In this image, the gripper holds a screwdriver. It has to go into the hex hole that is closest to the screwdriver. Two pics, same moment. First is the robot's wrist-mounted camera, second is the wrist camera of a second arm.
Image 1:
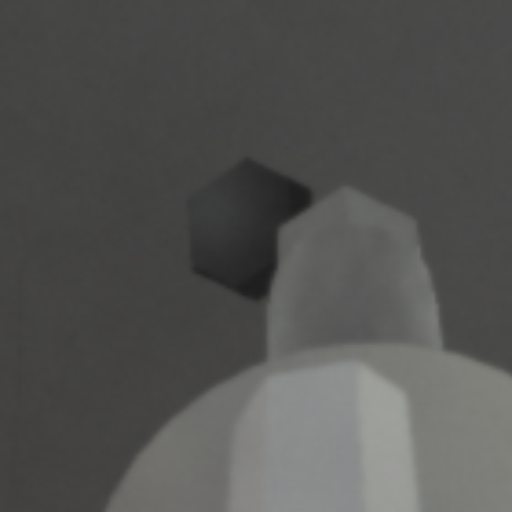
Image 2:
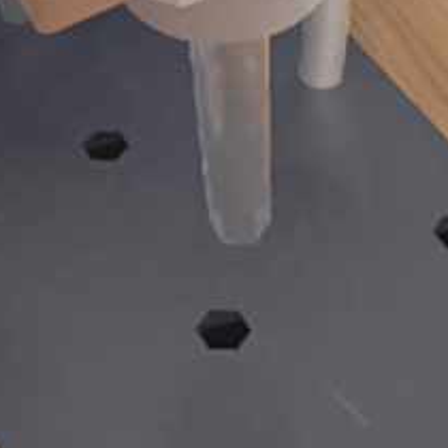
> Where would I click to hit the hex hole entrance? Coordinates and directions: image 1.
(251, 230)

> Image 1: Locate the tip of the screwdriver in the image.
(349, 259)

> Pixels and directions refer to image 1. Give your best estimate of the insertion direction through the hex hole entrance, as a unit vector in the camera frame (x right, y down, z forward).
[-0.12, -0.05, 0.99]

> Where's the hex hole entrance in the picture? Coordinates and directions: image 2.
(223, 329)

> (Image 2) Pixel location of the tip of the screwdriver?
(240, 222)

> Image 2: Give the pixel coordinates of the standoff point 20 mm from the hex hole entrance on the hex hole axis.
(225, 256)

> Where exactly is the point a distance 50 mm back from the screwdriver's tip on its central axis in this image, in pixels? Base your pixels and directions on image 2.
(227, 16)

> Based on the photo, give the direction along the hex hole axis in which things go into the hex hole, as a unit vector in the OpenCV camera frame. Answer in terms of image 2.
[-0.04, 0.61, 0.79]

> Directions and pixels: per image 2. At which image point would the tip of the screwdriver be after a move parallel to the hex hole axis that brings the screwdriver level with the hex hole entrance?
(235, 324)

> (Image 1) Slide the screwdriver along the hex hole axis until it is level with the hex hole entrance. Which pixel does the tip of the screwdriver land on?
(286, 226)

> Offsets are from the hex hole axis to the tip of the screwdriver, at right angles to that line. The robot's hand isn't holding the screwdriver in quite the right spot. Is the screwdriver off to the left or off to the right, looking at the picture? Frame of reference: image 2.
It's off to the right.

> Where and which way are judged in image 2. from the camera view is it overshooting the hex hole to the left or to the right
to the right

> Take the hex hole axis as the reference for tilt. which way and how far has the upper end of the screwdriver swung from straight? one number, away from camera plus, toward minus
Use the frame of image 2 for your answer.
-13°

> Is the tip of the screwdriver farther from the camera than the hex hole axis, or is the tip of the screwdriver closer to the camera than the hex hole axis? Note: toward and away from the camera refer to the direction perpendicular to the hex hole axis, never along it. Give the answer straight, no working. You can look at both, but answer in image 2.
Farther

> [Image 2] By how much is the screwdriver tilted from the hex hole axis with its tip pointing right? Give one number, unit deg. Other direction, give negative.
3

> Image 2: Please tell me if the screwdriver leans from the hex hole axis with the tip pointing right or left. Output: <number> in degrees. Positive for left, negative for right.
-3
